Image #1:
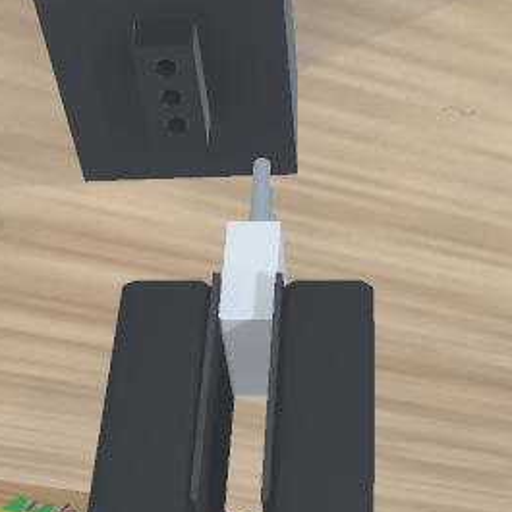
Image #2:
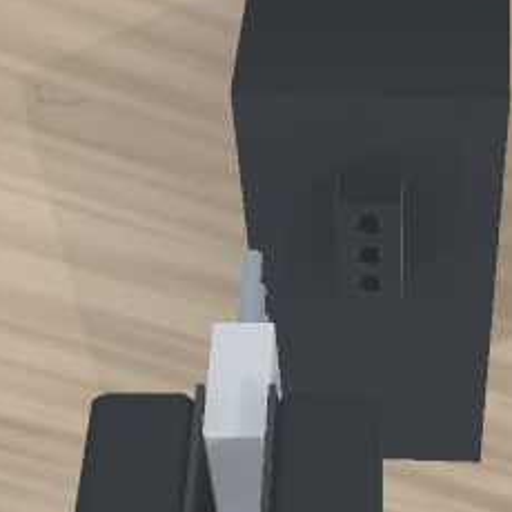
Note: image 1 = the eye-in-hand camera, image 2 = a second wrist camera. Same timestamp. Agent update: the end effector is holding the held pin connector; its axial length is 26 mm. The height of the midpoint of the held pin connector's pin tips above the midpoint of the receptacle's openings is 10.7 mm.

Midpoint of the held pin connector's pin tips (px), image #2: [256, 287]
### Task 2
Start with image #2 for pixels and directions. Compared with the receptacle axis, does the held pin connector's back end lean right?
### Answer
Yes
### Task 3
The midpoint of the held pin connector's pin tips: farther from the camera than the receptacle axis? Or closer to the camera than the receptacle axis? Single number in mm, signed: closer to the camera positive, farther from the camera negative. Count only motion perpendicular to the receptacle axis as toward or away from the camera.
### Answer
4.7
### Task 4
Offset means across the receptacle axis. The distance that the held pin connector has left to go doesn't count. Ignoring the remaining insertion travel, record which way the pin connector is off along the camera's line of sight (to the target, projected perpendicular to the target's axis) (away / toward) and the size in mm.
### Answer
Toward, 4.7 mm
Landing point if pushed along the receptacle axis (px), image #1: [266, 129]
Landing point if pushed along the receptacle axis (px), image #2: [266, 217]
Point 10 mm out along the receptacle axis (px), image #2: [363, 322]
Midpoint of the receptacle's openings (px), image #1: [171, 99]
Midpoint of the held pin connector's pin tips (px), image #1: [265, 190]
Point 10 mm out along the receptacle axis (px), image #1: [166, 156]
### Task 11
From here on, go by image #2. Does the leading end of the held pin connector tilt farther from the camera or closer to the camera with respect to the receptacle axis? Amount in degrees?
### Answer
0°
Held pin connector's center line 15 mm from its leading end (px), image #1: [258, 285]
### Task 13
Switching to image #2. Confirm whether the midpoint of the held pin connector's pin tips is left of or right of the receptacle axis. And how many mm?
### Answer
12.2 mm left
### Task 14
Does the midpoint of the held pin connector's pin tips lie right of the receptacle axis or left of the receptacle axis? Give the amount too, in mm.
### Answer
12.2 mm left
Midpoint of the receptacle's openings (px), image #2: [368, 257]
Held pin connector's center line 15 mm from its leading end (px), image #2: [248, 397]
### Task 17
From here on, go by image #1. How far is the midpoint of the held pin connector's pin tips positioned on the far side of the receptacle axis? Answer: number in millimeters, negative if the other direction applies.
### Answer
4.4
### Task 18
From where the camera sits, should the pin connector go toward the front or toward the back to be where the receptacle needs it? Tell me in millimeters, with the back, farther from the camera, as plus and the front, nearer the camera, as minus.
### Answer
-4.4 mm
